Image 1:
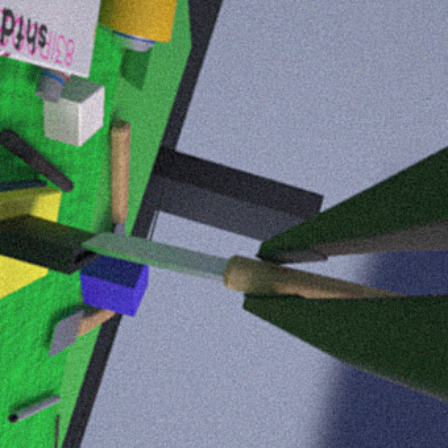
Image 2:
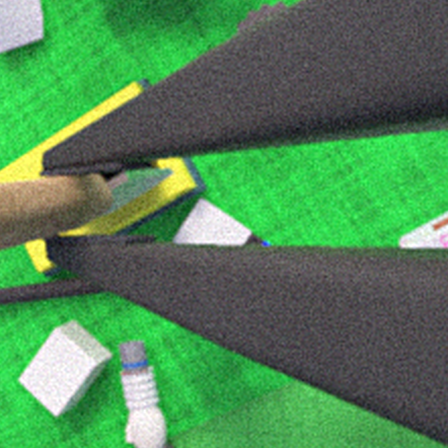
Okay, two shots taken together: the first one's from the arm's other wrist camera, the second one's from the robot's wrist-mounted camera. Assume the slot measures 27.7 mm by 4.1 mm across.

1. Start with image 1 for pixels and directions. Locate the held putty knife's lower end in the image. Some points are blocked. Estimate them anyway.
[93, 238]
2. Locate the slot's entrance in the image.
[87, 254]
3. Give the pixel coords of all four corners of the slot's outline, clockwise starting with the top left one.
[75, 256], [100, 243], [98, 252], [73, 266]
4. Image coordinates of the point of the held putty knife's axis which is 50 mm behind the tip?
[227, 270]
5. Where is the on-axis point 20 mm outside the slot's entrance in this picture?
[134, 267]
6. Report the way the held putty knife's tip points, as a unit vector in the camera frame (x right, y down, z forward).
[-0.97, -0.23, -0.03]
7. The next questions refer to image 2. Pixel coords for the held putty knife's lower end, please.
[144, 190]
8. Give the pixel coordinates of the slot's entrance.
[85, 187]
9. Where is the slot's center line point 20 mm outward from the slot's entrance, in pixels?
[59, 188]
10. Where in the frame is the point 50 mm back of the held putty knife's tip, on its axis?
[84, 201]
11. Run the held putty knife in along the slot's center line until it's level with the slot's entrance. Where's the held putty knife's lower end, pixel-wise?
[152, 190]
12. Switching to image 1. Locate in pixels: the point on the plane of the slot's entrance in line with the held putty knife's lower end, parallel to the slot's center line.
[73, 232]
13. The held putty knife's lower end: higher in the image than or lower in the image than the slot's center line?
higher
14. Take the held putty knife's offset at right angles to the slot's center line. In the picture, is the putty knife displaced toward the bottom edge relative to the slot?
No
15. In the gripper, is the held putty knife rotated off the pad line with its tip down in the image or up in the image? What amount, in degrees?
down, 3.4 degrees
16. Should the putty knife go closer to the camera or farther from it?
Farther
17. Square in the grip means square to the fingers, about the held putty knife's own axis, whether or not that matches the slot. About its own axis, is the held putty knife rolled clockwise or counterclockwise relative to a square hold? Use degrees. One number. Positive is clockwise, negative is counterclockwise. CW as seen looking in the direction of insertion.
-27.7
